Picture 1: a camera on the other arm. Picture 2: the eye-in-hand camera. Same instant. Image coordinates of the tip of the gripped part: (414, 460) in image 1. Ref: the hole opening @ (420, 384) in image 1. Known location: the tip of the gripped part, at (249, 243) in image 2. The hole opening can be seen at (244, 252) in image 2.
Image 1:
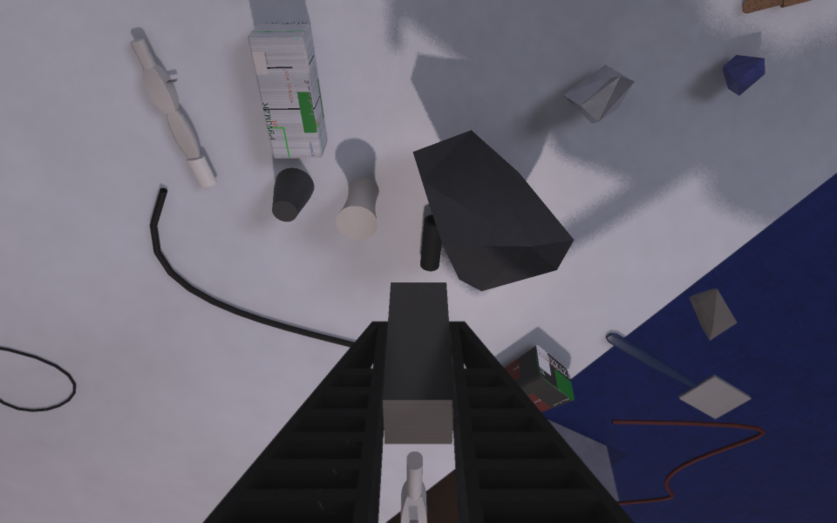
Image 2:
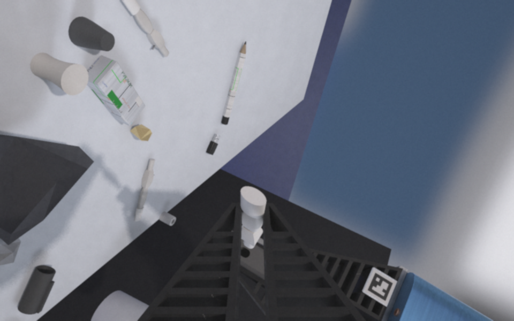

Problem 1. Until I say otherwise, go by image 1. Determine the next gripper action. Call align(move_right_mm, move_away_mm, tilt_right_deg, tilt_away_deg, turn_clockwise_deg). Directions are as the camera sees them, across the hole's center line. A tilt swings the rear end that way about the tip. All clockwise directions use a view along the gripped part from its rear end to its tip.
align(1.4, 3.0, 1, 1, -1)
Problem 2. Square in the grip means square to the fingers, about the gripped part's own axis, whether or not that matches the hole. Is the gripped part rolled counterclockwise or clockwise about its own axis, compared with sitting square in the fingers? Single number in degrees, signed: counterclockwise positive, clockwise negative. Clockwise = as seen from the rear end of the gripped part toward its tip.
-31.7
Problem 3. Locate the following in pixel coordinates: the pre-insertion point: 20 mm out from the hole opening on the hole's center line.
(419, 435)
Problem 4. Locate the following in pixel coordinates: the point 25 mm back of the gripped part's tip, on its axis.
(413, 514)
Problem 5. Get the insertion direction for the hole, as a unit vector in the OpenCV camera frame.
[0.00, -0.83, -0.56]
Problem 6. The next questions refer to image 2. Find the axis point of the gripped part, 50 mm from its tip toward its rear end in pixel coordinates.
(251, 218)
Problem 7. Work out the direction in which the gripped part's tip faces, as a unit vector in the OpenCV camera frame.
[-0.04, 0.43, 0.90]
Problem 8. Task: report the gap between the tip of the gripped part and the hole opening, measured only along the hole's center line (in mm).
26.9 mm
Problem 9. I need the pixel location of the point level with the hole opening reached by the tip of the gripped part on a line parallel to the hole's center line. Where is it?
(249, 252)
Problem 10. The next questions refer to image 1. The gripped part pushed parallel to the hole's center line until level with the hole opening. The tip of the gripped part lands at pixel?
(414, 393)
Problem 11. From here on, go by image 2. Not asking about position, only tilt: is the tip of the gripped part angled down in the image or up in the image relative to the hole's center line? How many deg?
Down, 0.2°
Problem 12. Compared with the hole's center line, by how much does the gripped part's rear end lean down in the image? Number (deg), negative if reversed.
-0.2
